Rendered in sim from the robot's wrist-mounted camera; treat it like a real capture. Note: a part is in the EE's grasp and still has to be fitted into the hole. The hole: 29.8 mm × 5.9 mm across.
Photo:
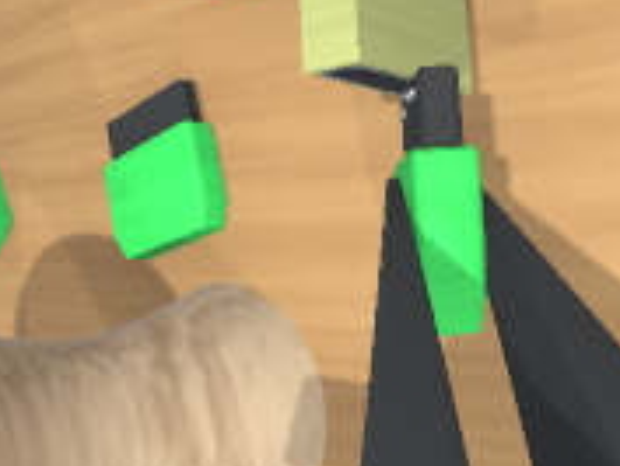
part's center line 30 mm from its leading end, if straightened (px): x=437, y=286

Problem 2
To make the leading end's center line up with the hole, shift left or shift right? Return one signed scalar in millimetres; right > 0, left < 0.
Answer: -4

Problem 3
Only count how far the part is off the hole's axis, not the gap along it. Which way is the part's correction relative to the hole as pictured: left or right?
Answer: Left

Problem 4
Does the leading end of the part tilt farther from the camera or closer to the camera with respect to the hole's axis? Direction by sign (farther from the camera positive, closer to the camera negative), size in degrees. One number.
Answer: -2.2

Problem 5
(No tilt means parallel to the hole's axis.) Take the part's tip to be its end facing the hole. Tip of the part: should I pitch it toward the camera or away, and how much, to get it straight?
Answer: Away, 2.2°
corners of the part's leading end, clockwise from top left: x=417, y=66, x=459, y=64, x=432, y=98, x=399, y=100

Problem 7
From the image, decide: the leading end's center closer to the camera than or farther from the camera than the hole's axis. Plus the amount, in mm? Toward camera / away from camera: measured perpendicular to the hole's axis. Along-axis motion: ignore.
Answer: Can't tell exactly from this view: somewhere between 8 mm closer and 3 mm farther. I'd look again from closer, or from another side.
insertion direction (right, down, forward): [-0.04, -0.98, 0.19]
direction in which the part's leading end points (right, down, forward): [-0.05, -0.99, 0.15]

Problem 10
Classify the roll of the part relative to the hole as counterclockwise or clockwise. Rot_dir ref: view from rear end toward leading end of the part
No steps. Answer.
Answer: clockwise
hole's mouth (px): x=396, y=85
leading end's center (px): x=425, y=84
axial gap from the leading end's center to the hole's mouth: 1 mm
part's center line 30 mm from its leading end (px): x=438, y=286
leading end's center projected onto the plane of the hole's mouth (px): x=425, y=79
